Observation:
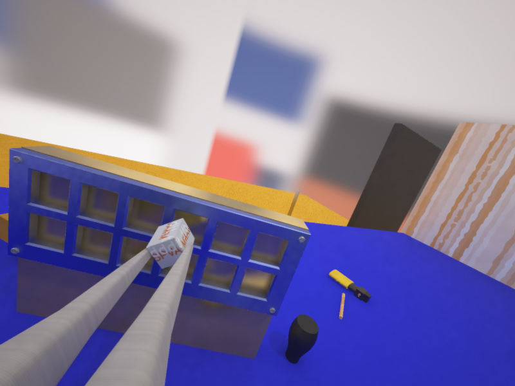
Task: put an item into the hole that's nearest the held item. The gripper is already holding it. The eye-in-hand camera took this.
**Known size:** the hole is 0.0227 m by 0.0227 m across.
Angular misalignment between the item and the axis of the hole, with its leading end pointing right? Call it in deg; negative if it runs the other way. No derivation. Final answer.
-4
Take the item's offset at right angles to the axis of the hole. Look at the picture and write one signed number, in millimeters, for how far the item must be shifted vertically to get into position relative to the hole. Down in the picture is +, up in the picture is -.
+1.5 mm
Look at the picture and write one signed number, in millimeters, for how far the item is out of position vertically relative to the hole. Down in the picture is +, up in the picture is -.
-1.5 mm
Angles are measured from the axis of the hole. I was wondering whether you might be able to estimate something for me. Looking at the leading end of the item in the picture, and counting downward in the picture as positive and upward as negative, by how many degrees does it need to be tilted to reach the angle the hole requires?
+8°
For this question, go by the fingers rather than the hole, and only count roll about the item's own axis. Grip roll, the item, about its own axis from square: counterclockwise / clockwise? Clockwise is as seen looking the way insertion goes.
Counterclockwise
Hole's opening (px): (187, 229)
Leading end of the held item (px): (177, 232)
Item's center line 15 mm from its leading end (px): (171, 246)
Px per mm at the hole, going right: 1.5
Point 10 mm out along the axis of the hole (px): (183, 235)
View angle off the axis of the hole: 29 deg
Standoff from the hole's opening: 7.9 mm
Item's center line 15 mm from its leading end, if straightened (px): (168, 243)
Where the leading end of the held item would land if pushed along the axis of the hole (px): (180, 227)
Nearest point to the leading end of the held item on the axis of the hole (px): (184, 234)
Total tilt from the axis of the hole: 9 deg
